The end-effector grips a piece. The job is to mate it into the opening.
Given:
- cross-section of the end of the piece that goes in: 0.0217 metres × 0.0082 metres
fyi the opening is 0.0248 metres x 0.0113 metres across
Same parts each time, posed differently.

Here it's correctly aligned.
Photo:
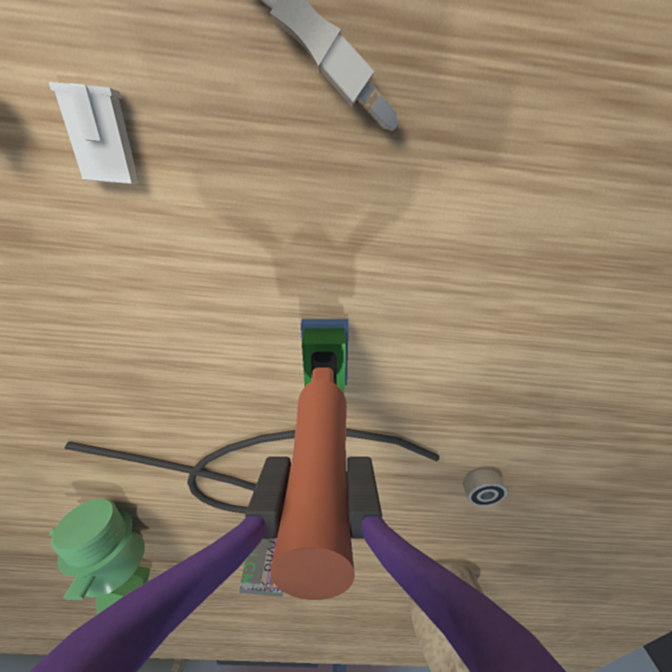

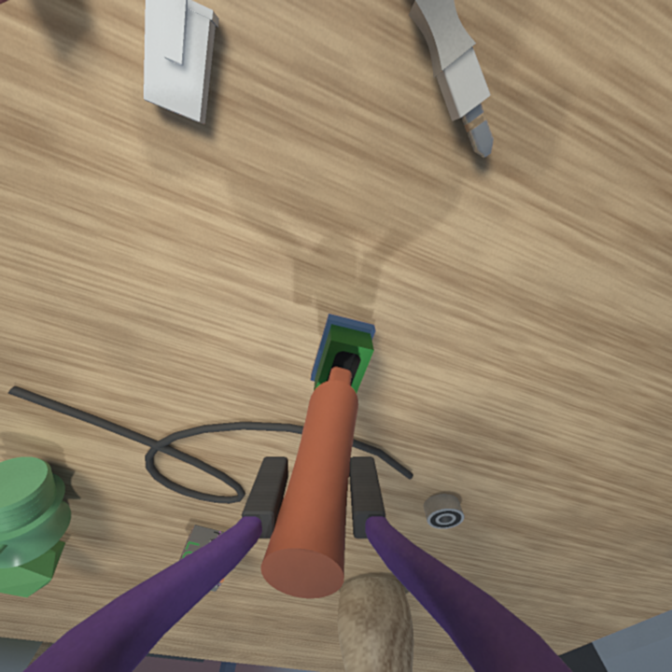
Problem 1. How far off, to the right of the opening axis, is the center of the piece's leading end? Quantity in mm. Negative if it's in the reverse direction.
-2

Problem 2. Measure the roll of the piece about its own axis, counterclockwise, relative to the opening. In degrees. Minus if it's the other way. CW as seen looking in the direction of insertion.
2

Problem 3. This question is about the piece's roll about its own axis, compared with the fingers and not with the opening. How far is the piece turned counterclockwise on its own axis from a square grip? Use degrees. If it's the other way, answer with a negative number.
-13

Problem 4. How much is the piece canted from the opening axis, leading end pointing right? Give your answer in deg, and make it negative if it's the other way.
7

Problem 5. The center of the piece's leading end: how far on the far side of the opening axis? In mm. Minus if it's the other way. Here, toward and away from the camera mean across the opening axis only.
2
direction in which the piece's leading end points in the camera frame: [0.13, -0.51, 0.85]

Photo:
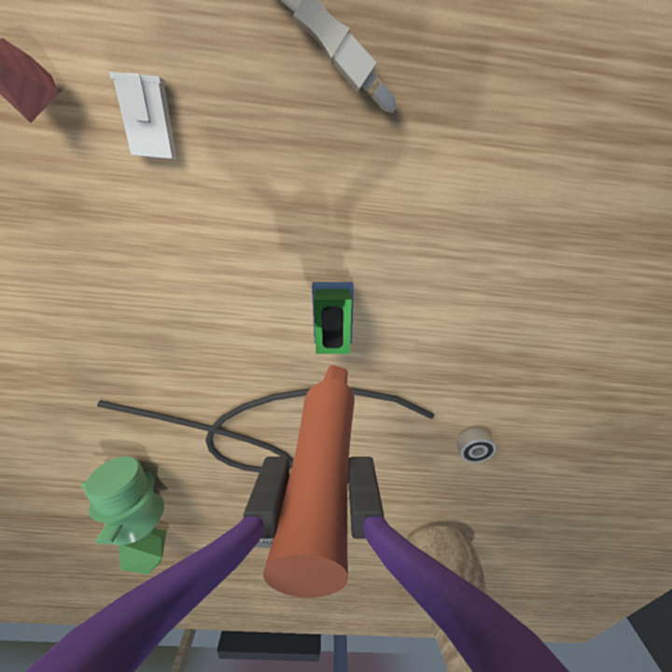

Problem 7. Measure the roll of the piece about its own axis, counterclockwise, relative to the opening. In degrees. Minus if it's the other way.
-18

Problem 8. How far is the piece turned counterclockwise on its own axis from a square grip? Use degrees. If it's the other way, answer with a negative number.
-18

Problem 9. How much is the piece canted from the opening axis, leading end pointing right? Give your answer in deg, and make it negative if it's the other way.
5

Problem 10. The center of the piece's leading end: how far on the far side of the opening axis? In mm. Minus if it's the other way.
7
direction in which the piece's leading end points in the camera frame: [0.08, -0.54, 0.84]
